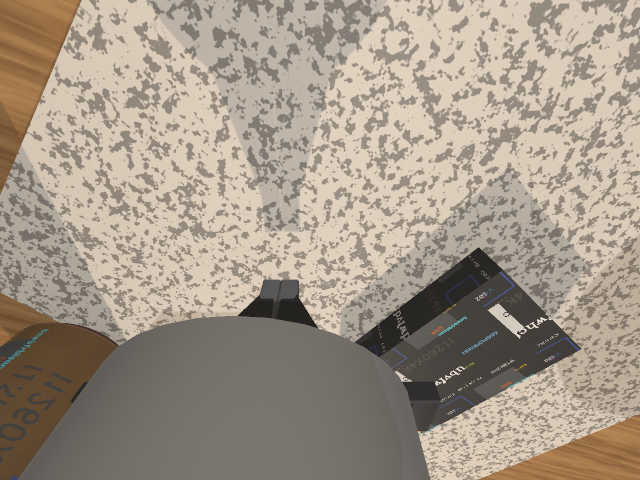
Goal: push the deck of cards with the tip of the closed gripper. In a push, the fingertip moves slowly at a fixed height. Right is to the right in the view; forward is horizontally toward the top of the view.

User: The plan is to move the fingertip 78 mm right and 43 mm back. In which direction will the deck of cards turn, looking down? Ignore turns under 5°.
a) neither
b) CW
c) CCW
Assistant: a

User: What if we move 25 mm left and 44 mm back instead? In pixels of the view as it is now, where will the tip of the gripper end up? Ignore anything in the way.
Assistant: (240, 354)

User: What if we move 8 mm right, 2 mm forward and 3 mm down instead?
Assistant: (299, 277)

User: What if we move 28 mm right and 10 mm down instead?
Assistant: (343, 274)

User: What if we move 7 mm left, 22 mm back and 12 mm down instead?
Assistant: (274, 307)
